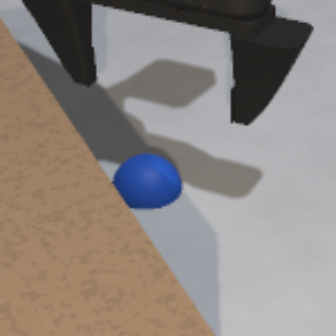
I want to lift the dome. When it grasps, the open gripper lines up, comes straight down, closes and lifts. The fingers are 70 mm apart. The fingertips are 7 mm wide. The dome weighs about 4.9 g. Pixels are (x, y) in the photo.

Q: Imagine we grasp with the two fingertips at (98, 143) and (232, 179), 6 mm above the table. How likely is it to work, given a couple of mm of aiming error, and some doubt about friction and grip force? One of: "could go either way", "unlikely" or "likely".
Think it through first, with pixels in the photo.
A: Way in: clear.
The fingers overlap it by 4 mm from their tips.
They meet a corner or a slope.
That's too steep for friction to hold.
Answer: unlikely
